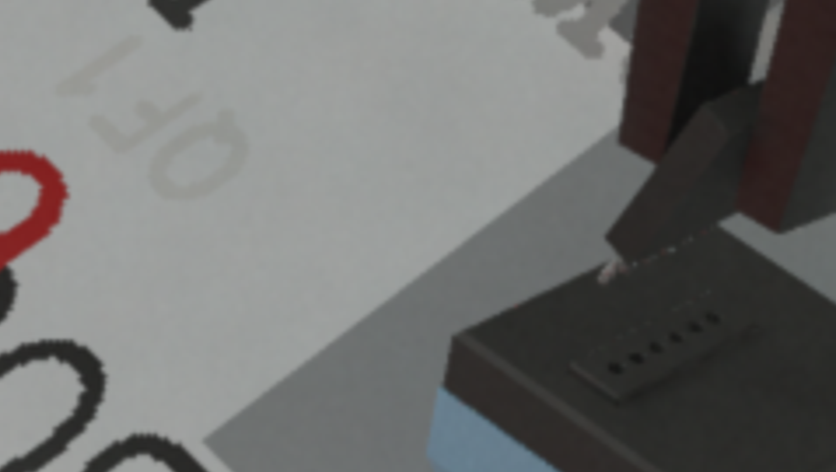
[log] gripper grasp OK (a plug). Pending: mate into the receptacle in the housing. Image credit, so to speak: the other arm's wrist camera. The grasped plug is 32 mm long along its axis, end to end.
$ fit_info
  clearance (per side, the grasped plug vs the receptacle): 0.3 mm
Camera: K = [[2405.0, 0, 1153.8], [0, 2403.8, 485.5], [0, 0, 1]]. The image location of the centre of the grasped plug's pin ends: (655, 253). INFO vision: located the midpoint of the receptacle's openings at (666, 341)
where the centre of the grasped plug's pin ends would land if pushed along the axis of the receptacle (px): (637, 328)
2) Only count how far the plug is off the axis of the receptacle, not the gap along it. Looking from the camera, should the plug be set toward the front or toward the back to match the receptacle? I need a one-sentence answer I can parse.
It should be set toward the front.
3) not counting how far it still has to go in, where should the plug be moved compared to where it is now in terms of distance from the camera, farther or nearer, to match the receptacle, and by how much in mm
nearer, 1 mm
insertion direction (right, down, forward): [-0.31, 0.75, 0.59]
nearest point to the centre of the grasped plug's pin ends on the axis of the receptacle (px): (685, 267)
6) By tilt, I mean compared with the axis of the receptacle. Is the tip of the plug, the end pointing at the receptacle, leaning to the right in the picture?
No
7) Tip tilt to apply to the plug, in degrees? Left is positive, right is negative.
-17°
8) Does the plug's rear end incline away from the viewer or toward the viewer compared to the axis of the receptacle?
toward
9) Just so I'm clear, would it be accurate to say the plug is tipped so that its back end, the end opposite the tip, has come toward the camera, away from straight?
Yes
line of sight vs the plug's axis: 45°
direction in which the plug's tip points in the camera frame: [-0.57, 0.49, 0.66]
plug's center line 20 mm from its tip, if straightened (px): (689, 111)
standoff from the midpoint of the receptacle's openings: 11 mm
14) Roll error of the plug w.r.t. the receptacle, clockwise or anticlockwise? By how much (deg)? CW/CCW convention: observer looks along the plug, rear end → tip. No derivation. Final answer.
0°
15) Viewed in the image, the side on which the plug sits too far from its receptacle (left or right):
Left
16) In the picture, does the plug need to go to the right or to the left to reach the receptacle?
It needs to go to the right.
